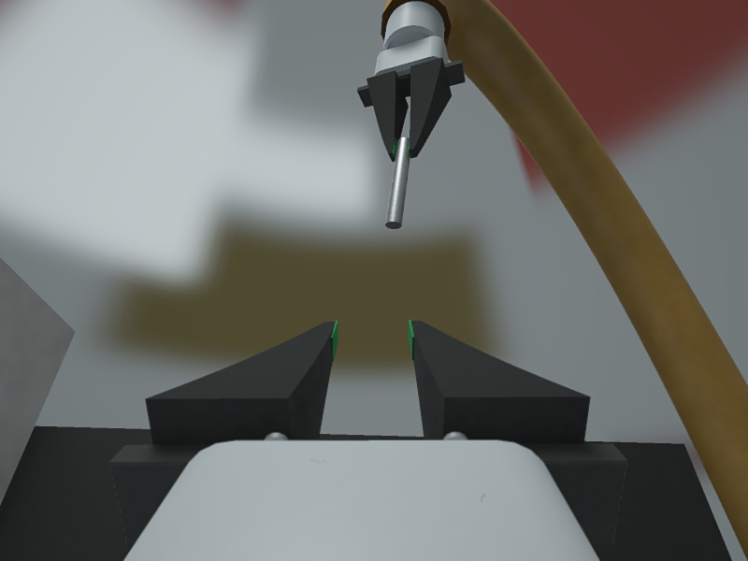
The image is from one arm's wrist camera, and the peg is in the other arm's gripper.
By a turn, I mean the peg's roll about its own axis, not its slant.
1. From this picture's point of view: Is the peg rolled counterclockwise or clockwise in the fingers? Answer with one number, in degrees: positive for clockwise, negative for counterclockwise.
+10
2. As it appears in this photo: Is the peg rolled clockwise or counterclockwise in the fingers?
clockwise
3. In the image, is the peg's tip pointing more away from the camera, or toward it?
toward
